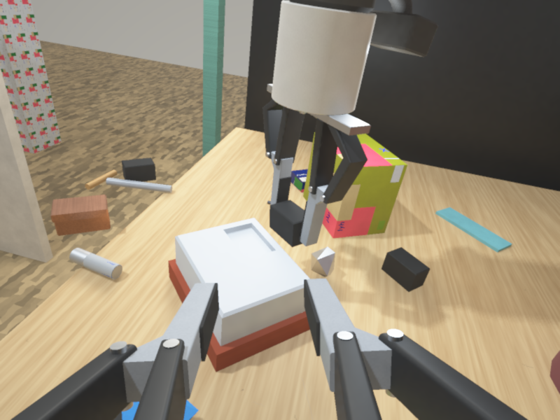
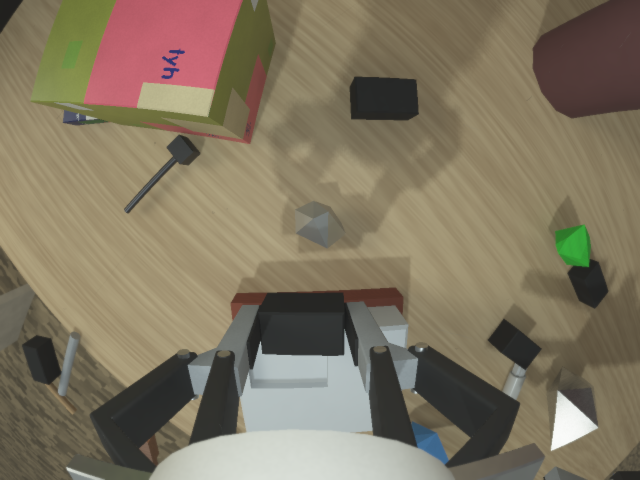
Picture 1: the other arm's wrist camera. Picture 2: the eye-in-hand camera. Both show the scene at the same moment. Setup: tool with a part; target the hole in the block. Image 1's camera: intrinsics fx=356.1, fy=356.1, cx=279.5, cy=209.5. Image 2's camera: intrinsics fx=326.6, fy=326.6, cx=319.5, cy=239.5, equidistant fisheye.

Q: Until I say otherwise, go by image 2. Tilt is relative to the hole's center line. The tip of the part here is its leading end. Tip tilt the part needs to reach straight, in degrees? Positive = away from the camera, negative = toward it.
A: +3.3°

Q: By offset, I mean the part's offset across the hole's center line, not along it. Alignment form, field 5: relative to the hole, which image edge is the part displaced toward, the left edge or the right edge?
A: Right edge

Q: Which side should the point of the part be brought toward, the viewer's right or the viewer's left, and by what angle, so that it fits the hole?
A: The viewer's left, 5.1°

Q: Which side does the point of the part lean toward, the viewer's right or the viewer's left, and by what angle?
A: The viewer's right, 5.1°

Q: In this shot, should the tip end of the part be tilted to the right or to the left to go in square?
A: It should be tilted to the left.

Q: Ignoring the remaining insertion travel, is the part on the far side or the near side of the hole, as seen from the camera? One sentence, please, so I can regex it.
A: It is on the near side.

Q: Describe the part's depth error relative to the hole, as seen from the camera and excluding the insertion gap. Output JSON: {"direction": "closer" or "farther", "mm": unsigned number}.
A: {"direction": "closer", "mm": 37.8}
